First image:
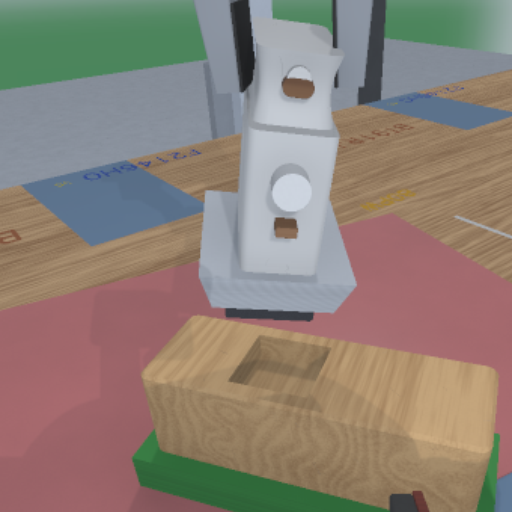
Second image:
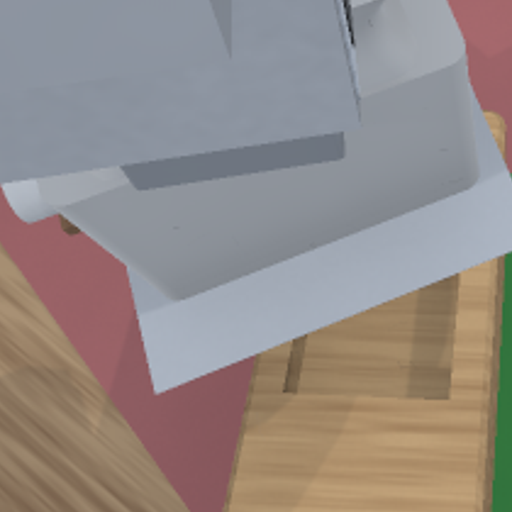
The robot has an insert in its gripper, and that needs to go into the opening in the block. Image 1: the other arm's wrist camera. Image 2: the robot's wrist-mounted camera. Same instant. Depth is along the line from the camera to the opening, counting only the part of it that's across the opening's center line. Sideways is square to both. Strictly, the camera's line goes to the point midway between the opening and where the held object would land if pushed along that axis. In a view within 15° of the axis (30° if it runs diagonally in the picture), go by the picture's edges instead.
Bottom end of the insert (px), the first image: (266, 295)
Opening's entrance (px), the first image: (281, 363)
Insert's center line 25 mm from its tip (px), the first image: (275, 212)
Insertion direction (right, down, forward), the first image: [0.02, 0.80, 0.59]
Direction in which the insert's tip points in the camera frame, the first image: [-0.13, 0.77, 0.63]
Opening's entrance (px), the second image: (376, 316)
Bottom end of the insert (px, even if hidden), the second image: (335, 227)
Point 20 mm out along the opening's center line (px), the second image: (359, 259)
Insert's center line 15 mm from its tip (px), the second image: (314, 188)
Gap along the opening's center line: 25.6 mm
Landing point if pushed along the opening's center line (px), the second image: (360, 303)
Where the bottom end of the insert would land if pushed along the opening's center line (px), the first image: (272, 368)
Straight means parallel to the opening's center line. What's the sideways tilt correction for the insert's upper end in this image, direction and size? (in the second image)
Right, 3°
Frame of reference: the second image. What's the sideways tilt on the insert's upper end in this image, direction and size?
Left, 3°
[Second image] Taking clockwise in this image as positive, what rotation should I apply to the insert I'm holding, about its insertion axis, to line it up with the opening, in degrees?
+25°
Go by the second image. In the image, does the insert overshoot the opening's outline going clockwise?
No.
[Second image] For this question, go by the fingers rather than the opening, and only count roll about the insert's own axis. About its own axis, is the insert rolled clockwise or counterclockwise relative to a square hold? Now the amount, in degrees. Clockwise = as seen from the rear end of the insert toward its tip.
Counterclockwise, 12°
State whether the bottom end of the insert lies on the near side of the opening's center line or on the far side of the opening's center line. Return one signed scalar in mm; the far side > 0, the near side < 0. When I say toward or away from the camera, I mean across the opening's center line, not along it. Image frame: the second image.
3.0
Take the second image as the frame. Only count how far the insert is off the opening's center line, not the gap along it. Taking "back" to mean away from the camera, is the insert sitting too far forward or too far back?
too far back
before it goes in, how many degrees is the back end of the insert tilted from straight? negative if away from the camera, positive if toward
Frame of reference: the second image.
+9°
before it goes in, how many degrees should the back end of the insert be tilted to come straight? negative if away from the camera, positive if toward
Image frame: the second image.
-9°
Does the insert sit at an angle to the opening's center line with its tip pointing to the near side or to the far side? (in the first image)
Far side
